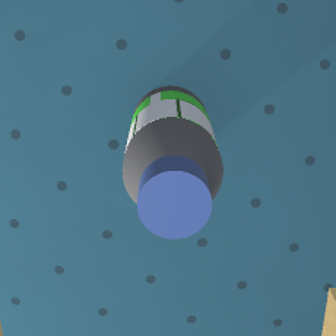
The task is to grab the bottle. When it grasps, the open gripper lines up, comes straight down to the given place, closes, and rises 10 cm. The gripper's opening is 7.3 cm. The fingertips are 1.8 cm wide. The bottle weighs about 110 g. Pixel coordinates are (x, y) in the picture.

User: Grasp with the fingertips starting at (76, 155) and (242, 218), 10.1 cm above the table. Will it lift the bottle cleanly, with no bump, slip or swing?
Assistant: Yes.
